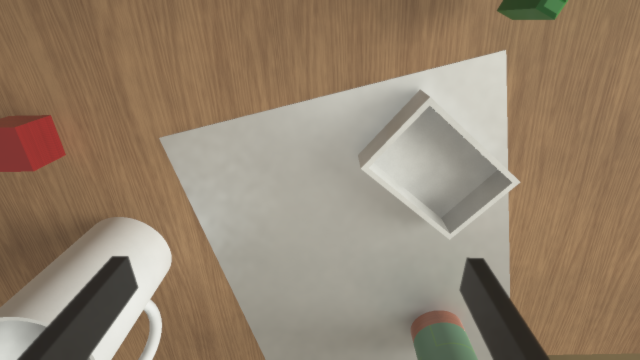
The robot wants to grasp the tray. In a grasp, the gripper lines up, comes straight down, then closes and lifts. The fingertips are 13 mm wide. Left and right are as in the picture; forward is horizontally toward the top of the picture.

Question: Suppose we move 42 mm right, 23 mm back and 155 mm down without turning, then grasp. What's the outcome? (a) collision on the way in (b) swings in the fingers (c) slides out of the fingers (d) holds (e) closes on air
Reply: d

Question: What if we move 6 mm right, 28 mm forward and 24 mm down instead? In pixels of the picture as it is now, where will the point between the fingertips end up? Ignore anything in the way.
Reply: (317, 158)

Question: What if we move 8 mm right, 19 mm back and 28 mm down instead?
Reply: (323, 260)

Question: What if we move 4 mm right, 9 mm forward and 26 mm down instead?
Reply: (311, 204)

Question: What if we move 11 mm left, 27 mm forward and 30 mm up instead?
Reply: (221, 266)

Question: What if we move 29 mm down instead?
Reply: (302, 221)

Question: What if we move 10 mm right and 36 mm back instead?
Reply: (327, 351)

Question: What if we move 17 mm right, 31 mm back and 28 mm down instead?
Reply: (343, 284)
